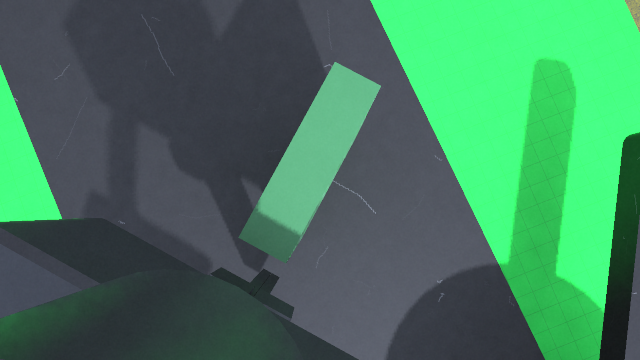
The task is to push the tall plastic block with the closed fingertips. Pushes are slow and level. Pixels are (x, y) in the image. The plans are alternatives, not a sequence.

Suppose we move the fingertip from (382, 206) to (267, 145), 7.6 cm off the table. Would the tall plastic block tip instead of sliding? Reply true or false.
true

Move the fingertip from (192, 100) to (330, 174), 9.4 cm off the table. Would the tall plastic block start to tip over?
Yes
